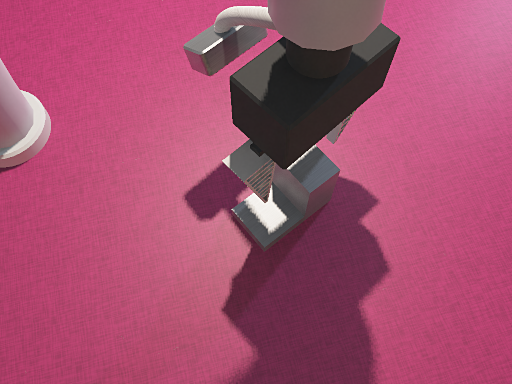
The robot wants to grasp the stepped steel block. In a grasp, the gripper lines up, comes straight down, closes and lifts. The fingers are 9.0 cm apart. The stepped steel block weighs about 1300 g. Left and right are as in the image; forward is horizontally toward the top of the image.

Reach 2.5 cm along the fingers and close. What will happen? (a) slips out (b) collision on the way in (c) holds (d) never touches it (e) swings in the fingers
c
